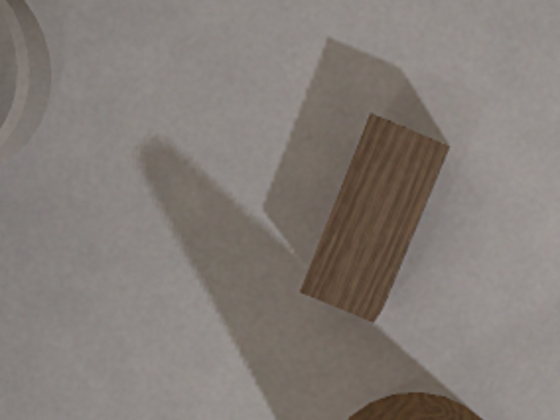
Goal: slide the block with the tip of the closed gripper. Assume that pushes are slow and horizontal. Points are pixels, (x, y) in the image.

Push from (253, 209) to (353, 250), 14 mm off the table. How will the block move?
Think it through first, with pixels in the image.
In the image, it goes mostly right.
The center of mass is at (377, 216).
The push's line passes below the center of mass.
Pushing right, below the center of mass, turns it counterclockwise.
Answer: It slides, and turns counterclockwise by about 25° (seen from above).
